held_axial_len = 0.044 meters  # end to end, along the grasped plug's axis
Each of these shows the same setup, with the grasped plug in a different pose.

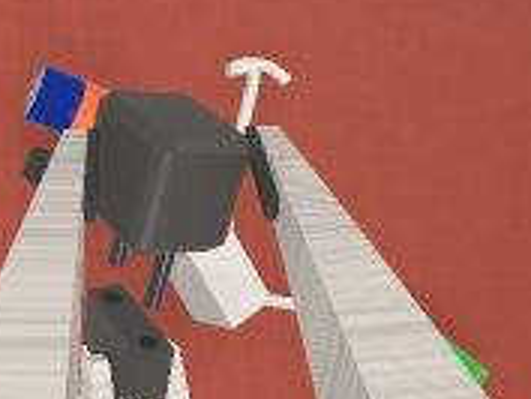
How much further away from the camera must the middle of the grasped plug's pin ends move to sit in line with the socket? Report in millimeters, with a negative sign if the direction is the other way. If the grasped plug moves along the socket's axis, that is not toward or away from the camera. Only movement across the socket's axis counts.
-0.2
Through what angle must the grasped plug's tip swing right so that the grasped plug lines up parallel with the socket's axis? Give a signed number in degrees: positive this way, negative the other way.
6
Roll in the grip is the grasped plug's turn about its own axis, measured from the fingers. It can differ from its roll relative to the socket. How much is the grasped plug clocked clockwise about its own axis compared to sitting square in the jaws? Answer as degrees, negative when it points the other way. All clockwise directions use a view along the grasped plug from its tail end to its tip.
-26
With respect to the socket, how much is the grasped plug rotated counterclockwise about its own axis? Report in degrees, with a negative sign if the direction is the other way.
-1
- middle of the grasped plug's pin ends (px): [132, 284]
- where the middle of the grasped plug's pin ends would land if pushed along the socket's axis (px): [128, 317]
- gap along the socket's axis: 10.2 mm

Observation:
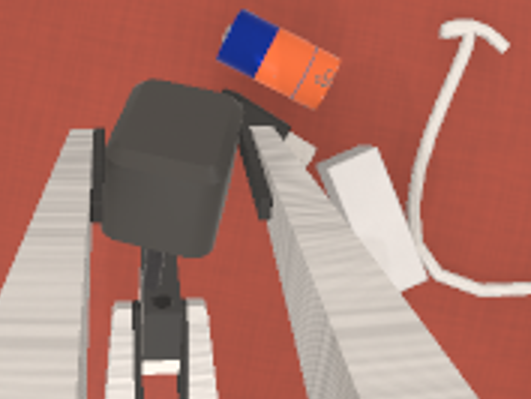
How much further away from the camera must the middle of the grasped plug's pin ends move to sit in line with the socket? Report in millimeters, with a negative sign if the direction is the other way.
0.0
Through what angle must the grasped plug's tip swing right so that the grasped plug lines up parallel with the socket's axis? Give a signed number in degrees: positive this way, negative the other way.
4
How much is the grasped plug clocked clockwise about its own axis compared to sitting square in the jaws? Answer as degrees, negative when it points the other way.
16
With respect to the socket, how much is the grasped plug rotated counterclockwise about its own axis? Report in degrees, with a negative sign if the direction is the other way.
-16
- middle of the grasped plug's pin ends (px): [160, 256]
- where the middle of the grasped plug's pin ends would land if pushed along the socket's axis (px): [159, 274]
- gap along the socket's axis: 6.3 mm

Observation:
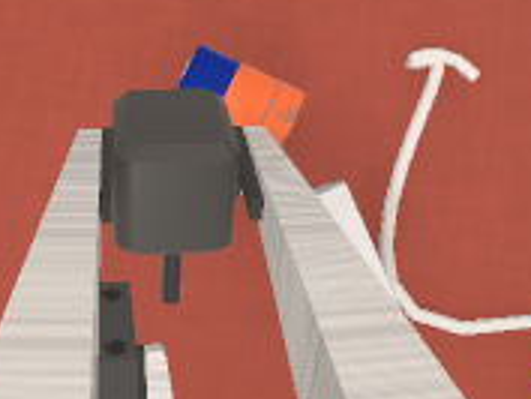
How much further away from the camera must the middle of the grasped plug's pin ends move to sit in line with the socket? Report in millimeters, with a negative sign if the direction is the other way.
-10.7
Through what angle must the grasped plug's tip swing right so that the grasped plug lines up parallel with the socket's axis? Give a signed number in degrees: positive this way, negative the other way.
0
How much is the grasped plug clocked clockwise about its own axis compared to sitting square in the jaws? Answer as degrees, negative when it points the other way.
0
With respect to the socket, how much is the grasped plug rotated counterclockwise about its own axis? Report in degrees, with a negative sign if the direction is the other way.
-3
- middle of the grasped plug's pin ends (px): [168, 275]
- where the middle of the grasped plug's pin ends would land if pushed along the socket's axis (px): [168, 291]
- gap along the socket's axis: 5.0 mm

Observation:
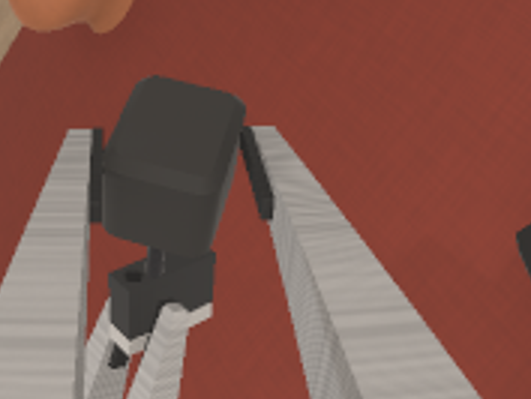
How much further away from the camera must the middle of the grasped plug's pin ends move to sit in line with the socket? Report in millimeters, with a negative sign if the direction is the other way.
2.1
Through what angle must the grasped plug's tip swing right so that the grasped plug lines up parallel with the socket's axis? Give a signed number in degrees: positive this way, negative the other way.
3
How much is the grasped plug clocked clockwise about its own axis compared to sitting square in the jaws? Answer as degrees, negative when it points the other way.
19
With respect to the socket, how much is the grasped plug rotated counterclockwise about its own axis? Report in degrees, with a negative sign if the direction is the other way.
38
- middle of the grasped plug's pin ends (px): [165, 243]
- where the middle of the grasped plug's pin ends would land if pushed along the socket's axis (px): [164, 268]
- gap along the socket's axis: 8.2 mm
